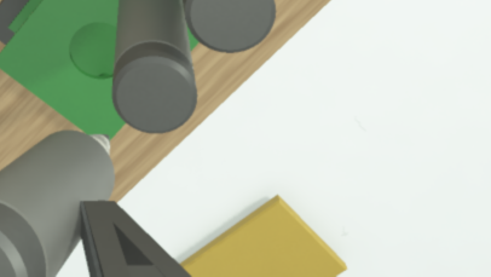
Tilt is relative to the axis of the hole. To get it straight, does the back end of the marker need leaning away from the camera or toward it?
Away from the camera

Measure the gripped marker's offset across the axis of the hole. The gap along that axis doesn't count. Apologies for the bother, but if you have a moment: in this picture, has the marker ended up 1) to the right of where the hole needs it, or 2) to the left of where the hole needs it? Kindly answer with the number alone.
1

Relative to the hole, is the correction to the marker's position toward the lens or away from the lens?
Toward the lens

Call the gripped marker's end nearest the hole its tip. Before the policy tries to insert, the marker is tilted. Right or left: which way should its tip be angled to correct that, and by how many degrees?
Left, 9 degrees
